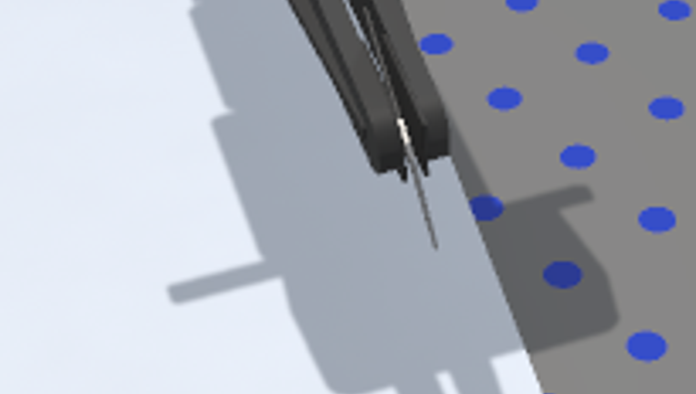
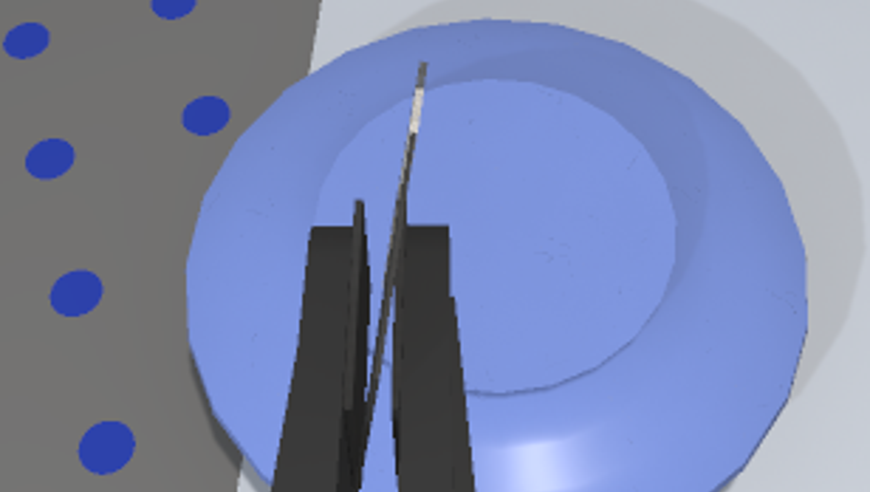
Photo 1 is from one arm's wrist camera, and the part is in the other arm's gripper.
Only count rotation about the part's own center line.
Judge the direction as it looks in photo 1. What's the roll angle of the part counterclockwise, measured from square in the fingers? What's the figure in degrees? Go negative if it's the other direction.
9

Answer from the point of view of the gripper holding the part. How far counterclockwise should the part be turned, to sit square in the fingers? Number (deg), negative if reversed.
9

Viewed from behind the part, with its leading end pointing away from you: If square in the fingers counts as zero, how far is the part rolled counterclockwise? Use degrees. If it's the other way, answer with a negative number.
-9

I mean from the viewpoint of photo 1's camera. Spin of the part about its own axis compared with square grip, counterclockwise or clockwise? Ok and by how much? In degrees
counterclockwise, 9°
